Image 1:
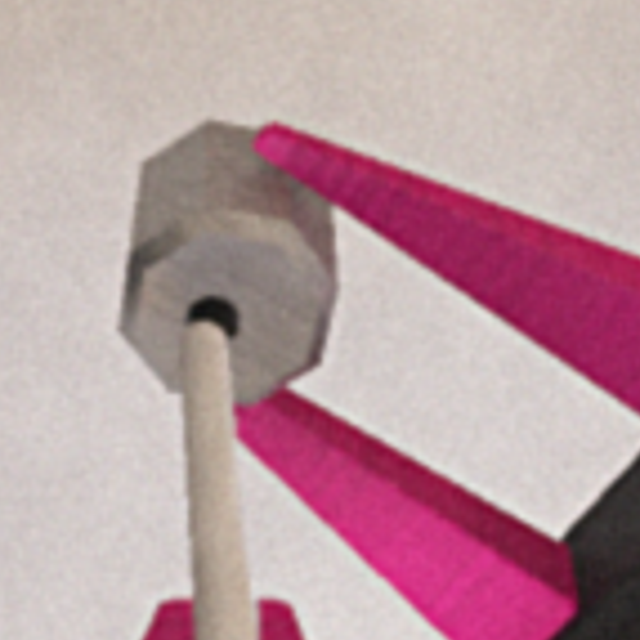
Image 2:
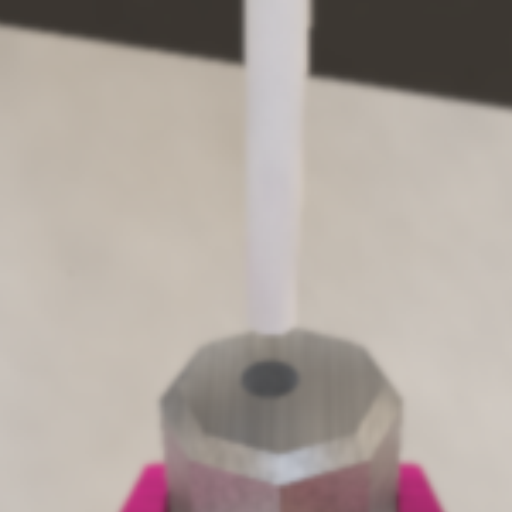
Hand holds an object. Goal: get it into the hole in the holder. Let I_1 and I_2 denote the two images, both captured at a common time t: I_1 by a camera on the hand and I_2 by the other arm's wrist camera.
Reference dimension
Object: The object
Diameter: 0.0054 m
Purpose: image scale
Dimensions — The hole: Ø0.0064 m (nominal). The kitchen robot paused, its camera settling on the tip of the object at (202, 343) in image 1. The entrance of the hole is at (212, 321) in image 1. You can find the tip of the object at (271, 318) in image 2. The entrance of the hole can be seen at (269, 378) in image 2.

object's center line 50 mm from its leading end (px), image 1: (223, 620)
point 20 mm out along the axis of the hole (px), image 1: (208, 411)
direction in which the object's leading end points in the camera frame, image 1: [-0.07, -0.62, 0.78]
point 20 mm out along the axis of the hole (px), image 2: (265, 218)
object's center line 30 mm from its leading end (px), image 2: (276, 54)
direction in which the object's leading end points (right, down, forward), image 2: [-0.03, 0.69, 0.73]
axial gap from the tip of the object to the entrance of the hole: 7 mm
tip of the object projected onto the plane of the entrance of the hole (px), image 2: (272, 371)
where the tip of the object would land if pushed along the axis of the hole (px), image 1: (204, 313)

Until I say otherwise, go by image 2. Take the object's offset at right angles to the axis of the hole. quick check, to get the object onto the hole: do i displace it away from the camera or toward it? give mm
toward the camera, 1 mm

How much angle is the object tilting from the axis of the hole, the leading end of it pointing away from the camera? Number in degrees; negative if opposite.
3

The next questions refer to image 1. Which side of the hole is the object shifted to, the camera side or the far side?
The camera side, 1 mm.

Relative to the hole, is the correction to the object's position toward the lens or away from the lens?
Away from the lens
